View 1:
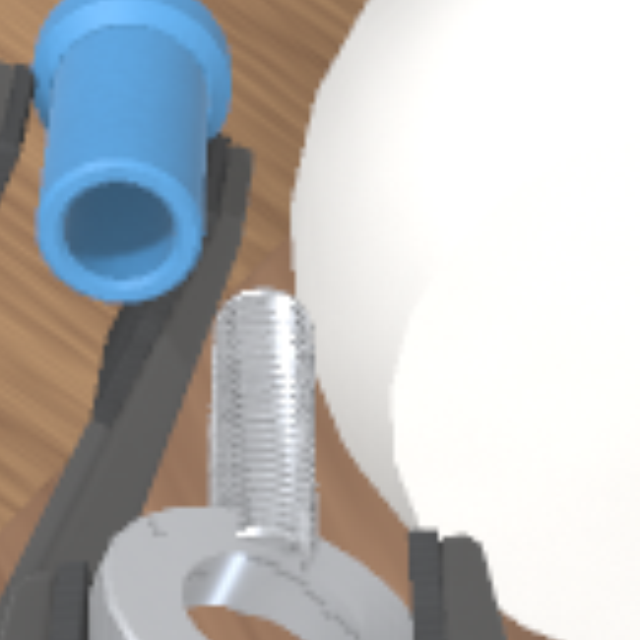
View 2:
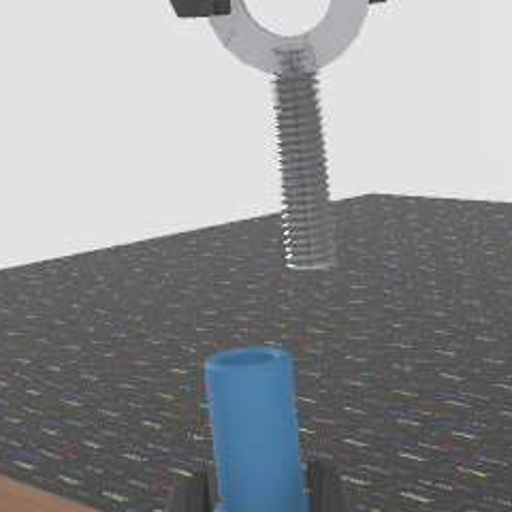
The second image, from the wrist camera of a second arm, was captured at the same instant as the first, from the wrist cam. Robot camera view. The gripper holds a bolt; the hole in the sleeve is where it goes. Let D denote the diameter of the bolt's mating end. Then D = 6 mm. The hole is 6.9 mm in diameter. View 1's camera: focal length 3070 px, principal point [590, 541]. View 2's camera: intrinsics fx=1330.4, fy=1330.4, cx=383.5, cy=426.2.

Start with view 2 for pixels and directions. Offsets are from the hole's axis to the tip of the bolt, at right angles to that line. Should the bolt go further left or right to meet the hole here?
left
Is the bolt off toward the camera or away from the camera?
away from the camera
